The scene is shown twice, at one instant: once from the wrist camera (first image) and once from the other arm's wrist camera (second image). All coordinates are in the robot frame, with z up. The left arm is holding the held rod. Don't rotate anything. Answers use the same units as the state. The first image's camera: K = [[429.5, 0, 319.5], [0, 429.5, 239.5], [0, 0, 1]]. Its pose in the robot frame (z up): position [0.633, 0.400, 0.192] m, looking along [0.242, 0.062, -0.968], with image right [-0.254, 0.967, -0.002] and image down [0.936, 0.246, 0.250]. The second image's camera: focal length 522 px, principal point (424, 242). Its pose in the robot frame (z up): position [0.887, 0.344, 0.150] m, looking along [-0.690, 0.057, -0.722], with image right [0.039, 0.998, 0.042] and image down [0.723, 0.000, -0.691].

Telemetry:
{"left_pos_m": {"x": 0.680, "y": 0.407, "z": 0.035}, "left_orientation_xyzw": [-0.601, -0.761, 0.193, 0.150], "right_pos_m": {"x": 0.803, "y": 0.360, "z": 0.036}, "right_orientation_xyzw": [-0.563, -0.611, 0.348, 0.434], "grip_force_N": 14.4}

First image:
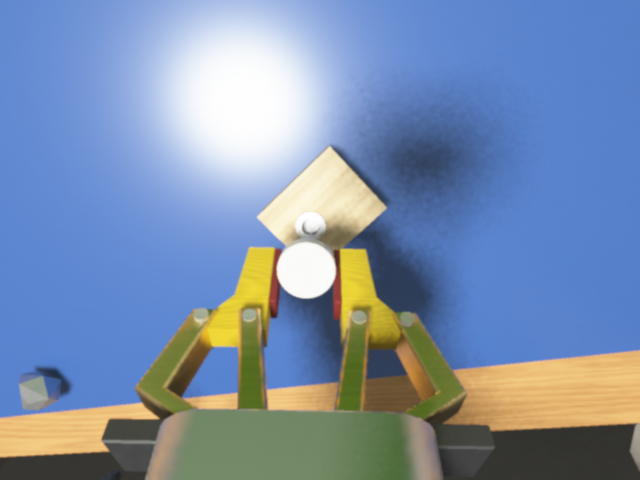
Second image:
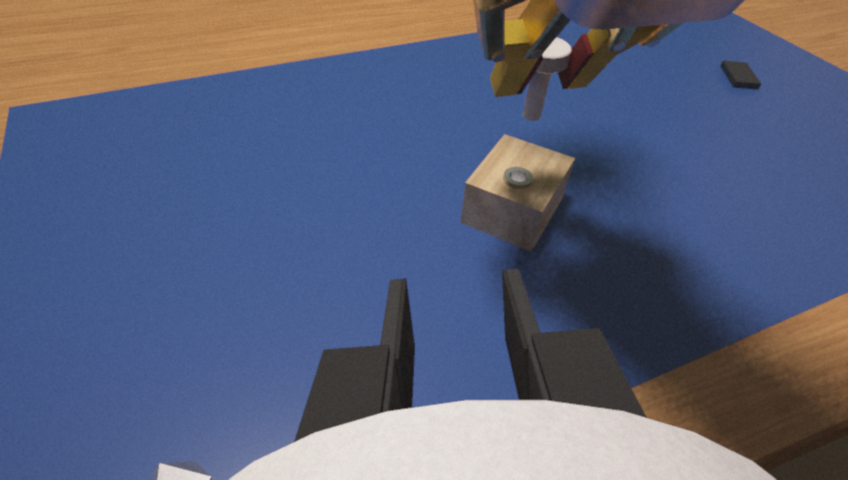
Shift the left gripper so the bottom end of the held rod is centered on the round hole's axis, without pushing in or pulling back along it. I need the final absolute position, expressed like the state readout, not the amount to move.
{"x": 0.680, "y": 0.407, "z": 0.035}

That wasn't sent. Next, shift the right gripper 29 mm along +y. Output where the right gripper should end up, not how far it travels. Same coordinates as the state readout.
{"x": 0.803, "y": 0.389, "z": 0.036}
